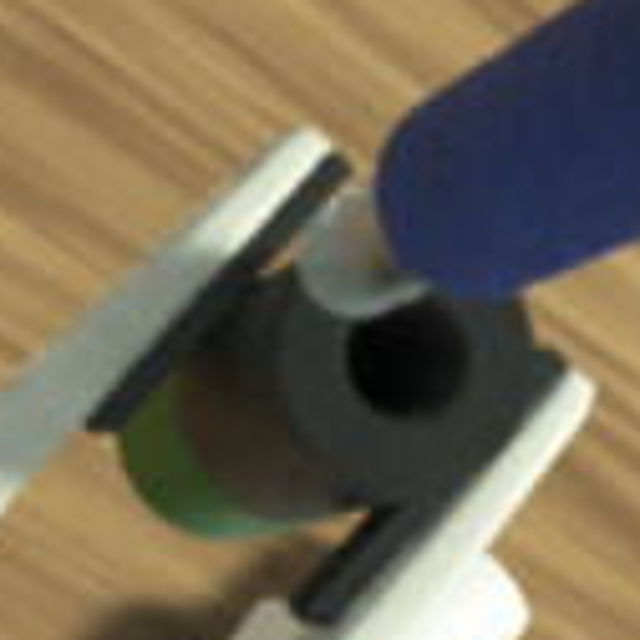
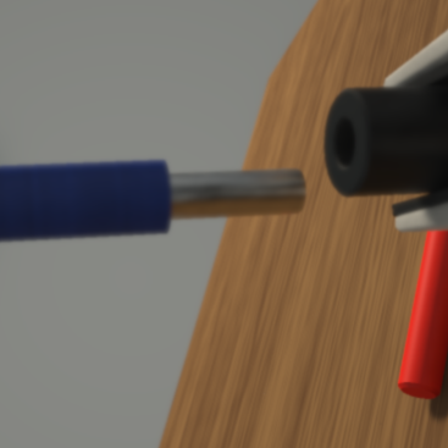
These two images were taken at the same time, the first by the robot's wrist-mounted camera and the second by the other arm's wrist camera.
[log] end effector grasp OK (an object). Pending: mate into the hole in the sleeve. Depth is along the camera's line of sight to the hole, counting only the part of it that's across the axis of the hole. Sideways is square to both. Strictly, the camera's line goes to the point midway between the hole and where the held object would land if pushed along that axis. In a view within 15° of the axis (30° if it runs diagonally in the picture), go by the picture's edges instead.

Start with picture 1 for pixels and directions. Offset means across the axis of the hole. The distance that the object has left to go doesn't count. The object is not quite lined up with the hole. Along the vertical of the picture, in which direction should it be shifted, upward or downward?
Downward
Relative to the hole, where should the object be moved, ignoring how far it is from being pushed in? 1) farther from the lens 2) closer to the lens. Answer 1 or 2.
1
